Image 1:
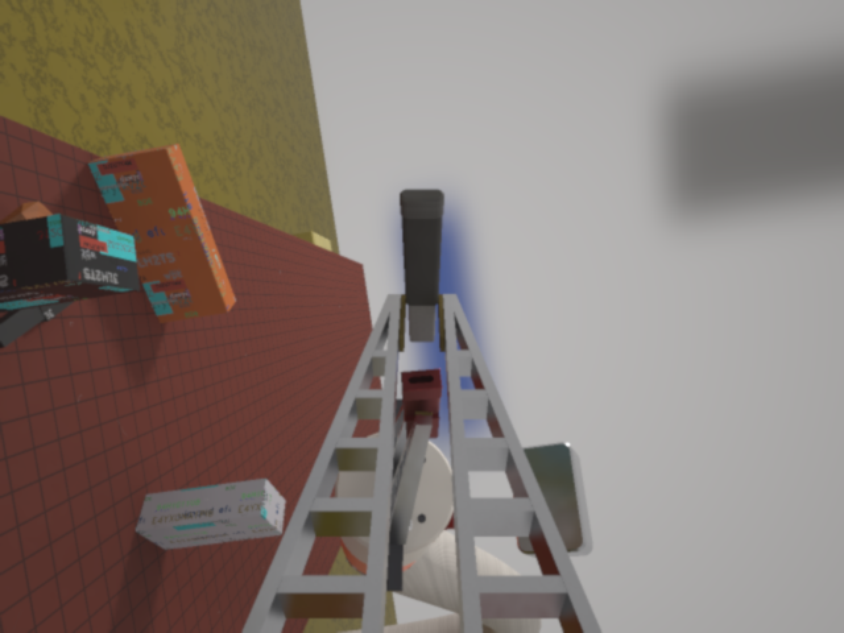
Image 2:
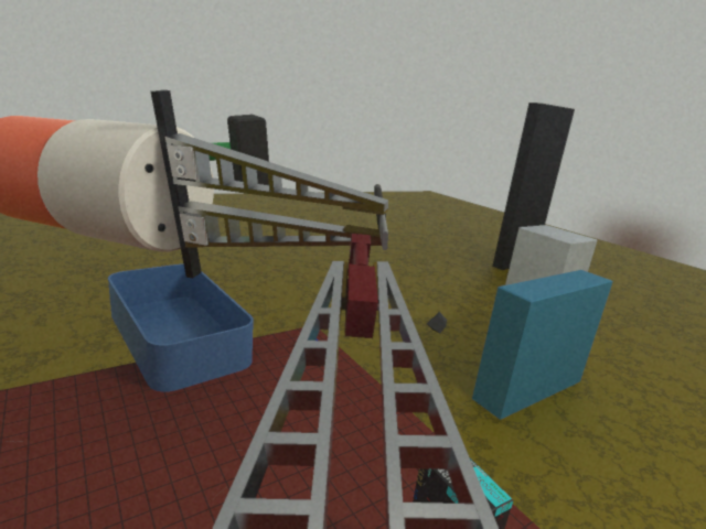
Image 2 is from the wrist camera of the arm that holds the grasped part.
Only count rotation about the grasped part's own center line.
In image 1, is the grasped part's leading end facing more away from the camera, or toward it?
Toward

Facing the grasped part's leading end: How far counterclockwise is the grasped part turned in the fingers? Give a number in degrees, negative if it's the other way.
+5

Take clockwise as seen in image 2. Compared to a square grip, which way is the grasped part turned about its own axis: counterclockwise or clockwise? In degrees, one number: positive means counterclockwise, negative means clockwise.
-5
